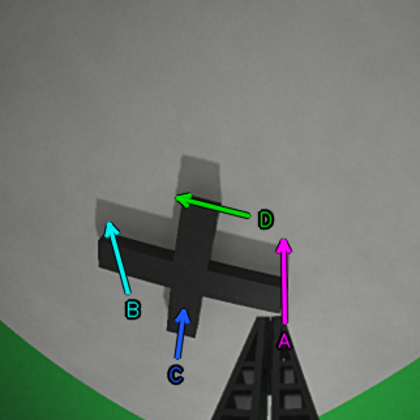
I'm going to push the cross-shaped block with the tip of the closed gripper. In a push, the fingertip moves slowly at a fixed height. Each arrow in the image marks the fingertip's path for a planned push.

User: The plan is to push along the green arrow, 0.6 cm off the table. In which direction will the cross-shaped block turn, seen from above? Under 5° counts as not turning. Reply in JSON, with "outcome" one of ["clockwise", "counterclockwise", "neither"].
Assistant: {"outcome": "counterclockwise"}

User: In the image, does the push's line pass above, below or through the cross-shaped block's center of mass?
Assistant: Above it
